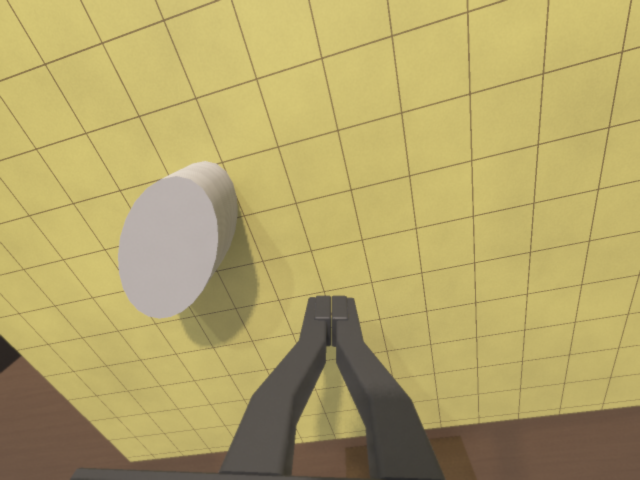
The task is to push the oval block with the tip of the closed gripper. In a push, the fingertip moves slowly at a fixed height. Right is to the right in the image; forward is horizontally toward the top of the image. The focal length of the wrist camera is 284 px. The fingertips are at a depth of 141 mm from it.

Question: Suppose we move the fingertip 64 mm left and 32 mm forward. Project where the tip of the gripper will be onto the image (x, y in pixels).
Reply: (191, 251)

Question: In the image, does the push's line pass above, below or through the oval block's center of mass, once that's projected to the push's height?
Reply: Through it

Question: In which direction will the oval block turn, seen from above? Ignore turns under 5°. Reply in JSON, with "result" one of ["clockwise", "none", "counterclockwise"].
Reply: {"result": "none"}

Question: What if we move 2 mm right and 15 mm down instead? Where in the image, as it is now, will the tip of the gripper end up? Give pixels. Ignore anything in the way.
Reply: (335, 290)

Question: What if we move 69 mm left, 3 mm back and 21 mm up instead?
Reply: (175, 341)
